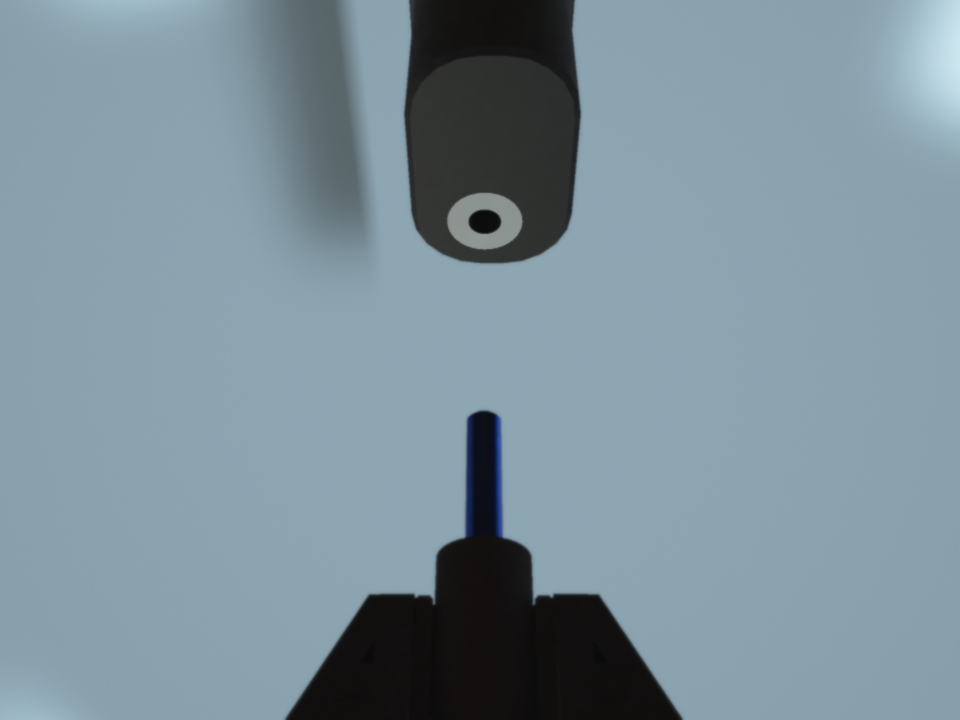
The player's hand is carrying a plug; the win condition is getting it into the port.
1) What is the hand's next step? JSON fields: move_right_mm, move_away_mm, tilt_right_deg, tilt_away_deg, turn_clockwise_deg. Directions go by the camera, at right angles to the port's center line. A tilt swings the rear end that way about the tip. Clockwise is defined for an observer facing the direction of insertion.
{"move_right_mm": 0.1, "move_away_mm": 0.0, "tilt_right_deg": 0, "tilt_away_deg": 0, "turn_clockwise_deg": 0}

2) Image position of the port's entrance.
x=484, y=221

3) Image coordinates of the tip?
x=483, y=417

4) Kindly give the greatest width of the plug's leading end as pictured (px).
24 px

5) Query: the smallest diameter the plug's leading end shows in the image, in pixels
14 px

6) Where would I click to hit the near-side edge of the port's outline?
x=484, y=209

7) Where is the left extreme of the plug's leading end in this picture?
x=471, y=417

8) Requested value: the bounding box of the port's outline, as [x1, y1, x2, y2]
[468, 209, 501, 233]

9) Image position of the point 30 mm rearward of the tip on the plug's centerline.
x=483, y=674

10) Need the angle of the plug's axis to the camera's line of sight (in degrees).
54°

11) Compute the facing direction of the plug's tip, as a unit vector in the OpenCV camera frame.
[0.00, -0.77, 0.64]

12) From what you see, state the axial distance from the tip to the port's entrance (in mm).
33.1 mm

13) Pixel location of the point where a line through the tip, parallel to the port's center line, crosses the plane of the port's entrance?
x=484, y=221

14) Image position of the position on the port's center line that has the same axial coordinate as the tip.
x=484, y=417
